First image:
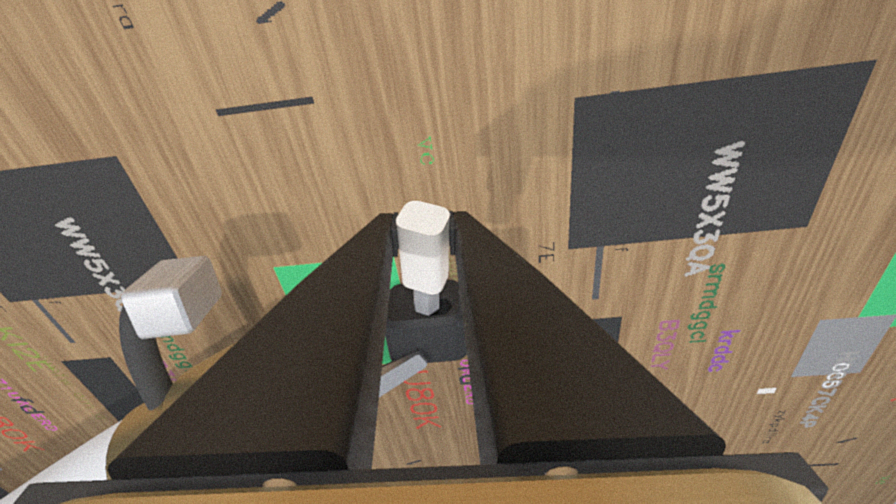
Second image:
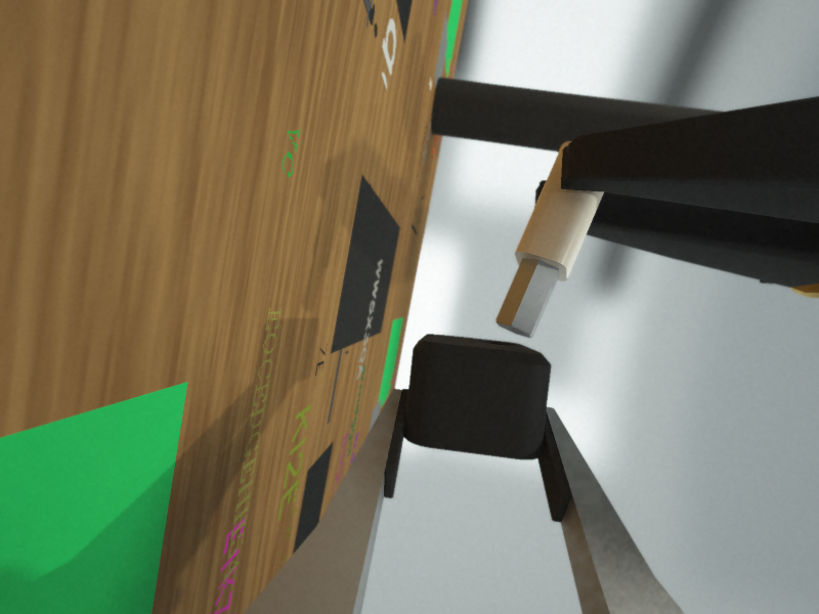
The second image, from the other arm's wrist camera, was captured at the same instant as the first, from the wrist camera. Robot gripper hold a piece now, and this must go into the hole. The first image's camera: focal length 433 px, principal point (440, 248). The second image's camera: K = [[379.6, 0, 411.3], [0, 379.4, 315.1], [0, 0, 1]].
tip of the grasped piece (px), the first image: (426, 304)
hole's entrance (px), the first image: (438, 305)
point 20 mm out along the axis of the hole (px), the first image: (432, 265)
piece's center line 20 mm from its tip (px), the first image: (425, 273)
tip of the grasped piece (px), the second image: (513, 330)
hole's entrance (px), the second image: (495, 342)
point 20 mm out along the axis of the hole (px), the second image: (503, 267)
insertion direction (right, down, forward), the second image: [-0.10, 0.99, 0.02]
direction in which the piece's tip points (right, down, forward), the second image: [-0.41, 0.91, -0.06]
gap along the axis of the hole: 3.8 mm
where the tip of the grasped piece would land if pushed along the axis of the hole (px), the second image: (512, 345)
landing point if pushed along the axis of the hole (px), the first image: (427, 312)
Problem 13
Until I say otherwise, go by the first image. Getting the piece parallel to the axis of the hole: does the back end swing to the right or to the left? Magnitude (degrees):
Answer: left, 4°
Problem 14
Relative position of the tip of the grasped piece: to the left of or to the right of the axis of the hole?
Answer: left
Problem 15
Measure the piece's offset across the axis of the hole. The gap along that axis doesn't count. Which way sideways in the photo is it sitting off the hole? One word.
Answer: left
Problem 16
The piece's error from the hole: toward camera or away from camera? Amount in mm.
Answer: Toward camera, 3.1 mm.
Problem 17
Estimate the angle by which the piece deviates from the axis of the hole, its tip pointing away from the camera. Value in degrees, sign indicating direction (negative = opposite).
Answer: 18
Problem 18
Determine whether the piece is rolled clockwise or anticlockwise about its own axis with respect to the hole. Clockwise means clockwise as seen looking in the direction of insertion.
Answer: clockwise
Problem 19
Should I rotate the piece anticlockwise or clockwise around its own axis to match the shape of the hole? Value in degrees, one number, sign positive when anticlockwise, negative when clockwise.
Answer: 21
